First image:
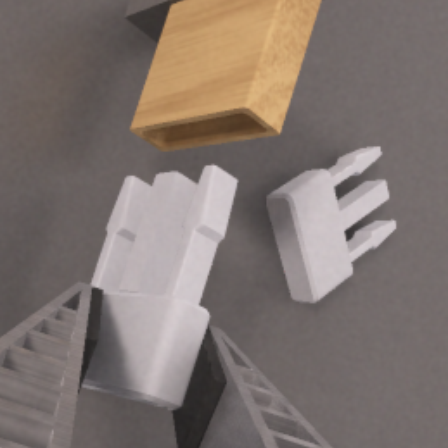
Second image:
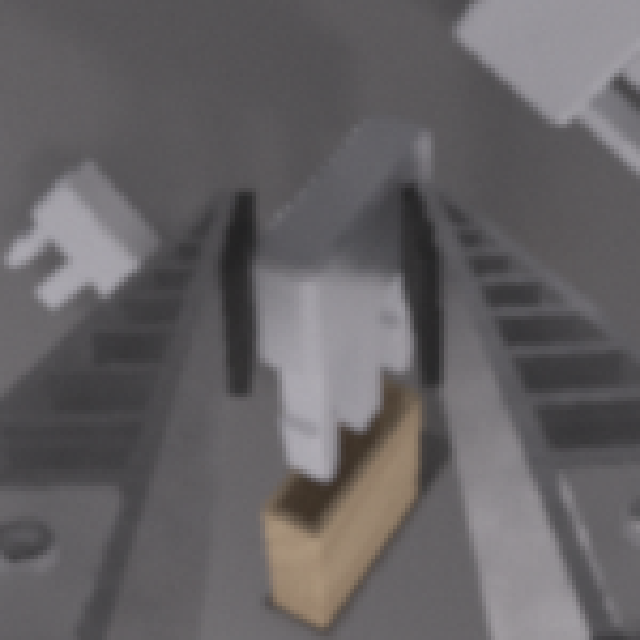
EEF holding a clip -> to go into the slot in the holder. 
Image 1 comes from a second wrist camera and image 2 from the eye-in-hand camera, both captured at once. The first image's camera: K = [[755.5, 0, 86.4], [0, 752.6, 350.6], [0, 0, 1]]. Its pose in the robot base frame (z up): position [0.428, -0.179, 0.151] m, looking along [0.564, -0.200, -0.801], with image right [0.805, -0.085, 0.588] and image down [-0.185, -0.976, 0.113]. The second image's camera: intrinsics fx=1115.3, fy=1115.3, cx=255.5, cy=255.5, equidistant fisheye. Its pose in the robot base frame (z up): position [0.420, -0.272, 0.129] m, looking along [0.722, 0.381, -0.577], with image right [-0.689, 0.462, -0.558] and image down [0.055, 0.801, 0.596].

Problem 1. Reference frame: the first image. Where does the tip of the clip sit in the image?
[178, 178]
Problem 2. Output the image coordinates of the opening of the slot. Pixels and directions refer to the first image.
[199, 131]
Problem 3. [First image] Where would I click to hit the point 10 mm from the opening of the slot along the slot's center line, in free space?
[185, 175]
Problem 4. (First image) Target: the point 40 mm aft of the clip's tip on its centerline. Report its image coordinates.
[120, 360]
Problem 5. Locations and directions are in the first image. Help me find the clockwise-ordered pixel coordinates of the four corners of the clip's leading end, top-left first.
[124, 176], [214, 164], [239, 180], [148, 190]
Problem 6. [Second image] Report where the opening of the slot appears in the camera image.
[344, 449]
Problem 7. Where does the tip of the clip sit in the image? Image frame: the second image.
[351, 410]
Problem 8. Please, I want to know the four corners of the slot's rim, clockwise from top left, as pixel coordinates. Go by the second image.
[371, 379], [409, 396], [314, 526], [274, 506]
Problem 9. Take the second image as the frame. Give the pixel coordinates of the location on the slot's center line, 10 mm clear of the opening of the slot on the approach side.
[343, 412]
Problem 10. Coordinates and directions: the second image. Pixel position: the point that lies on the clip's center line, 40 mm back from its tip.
[346, 225]
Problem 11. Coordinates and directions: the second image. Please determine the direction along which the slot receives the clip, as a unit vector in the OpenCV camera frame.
[0.08, 0.73, 0.68]
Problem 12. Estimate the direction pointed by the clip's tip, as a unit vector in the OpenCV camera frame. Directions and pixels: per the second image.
[0.08, 0.73, 0.68]
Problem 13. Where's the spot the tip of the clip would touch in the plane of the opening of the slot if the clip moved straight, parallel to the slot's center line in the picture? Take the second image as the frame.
[352, 453]
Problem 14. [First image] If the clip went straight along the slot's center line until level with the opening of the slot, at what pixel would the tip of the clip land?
[194, 128]
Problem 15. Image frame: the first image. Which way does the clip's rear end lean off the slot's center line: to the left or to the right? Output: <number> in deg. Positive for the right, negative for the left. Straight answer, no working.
0
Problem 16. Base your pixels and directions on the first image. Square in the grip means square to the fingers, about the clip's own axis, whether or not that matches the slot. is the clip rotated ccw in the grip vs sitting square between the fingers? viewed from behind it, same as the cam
no
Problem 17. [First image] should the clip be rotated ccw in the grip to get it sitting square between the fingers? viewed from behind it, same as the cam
yes
